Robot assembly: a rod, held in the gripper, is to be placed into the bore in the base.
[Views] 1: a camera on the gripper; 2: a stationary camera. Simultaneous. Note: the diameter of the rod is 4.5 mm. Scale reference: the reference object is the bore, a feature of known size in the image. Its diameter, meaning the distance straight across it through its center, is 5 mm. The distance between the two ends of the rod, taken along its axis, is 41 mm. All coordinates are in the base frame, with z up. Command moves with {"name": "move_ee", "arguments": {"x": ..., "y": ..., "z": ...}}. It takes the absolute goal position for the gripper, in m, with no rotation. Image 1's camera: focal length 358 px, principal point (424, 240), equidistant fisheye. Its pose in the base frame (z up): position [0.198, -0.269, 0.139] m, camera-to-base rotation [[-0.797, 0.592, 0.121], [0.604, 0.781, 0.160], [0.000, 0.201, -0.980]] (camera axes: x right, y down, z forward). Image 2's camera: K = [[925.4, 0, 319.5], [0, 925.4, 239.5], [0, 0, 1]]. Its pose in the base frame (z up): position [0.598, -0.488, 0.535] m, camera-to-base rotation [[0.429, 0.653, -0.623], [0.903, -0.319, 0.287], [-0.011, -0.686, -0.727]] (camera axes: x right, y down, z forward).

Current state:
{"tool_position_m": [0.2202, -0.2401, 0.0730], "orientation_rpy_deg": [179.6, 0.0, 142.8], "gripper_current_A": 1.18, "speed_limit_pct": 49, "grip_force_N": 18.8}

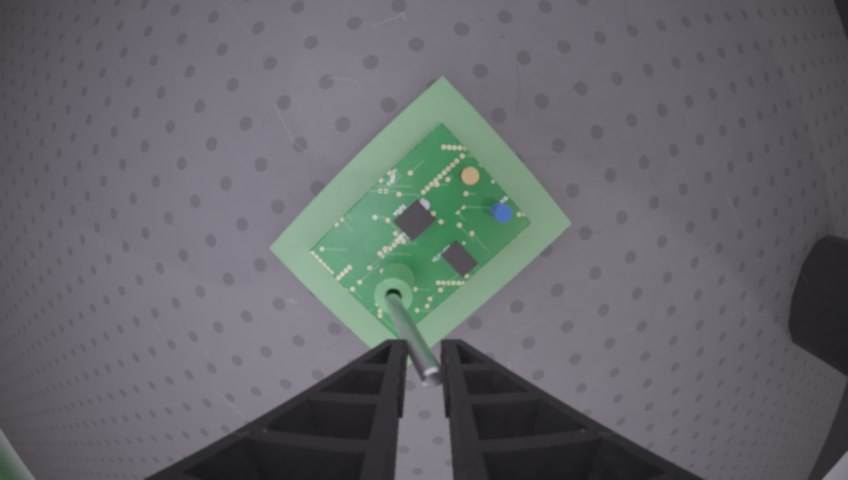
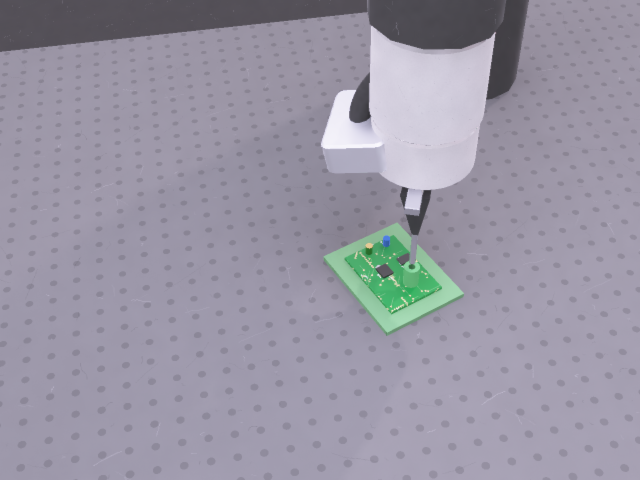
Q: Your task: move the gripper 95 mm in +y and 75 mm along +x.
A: {"name": "move_ee", "arguments": {"x": 0.2952, "y": -0.1451, "z": 0.0730}}
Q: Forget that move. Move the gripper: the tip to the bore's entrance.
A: {"name": "move_ee", "arguments": {"x": 0.2202, "y": -0.2400, "z": 0.0693}}
